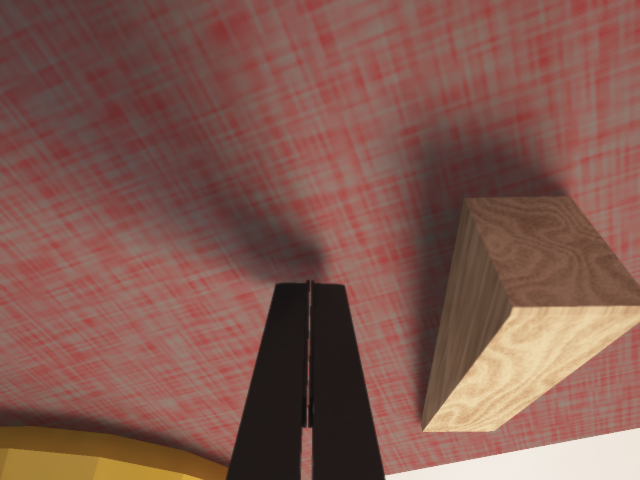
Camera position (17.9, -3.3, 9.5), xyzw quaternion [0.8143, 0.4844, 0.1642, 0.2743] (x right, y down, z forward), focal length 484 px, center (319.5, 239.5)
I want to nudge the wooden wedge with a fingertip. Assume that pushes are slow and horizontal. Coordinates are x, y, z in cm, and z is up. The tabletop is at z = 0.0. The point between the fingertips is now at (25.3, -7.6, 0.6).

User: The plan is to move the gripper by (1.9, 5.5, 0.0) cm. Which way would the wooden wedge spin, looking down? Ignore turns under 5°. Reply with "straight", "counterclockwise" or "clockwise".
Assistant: clockwise
